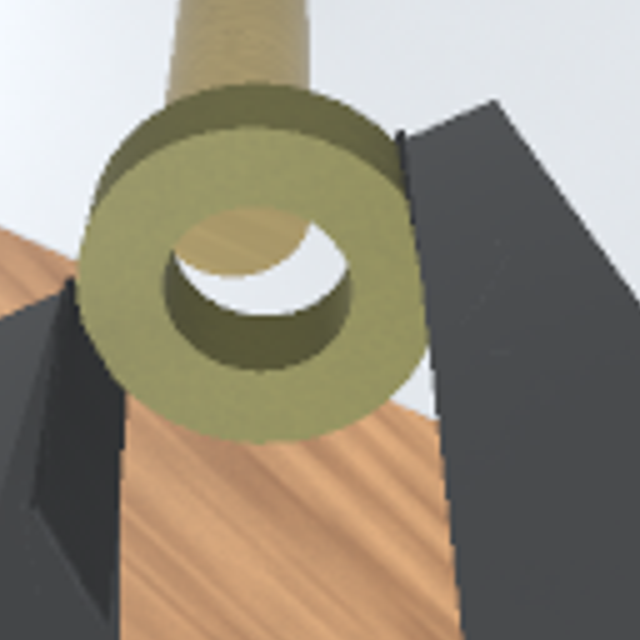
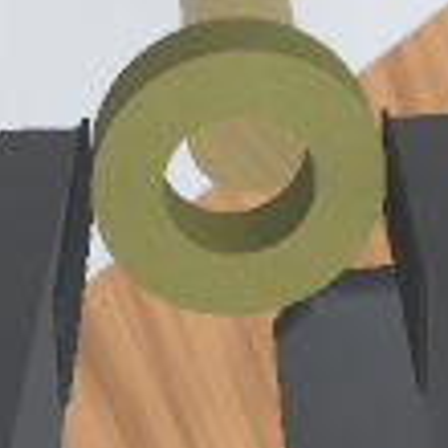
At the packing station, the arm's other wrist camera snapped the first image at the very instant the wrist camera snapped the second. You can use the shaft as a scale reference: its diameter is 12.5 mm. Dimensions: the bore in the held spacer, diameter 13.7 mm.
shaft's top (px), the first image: [231, 206]
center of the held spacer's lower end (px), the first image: [262, 237]
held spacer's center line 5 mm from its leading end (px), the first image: [258, 275]
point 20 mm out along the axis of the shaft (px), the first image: [222, 362]
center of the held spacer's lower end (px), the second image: [232, 146]
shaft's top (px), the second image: [252, 134]
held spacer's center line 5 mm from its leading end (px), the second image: [238, 175]
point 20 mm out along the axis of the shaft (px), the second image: [268, 259]
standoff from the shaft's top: 4 mm
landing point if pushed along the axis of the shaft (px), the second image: [230, 124]
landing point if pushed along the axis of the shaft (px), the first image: [263, 209]
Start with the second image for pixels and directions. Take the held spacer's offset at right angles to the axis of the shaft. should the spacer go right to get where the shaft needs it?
yes
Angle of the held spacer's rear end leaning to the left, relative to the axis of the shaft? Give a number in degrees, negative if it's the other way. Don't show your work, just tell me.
-2
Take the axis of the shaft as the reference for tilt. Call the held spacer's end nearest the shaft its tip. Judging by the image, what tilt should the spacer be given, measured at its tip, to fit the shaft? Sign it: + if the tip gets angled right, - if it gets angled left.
2°
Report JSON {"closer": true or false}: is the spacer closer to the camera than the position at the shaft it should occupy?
{"closer": true}
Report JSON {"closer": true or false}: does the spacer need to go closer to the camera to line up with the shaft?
{"closer": false}
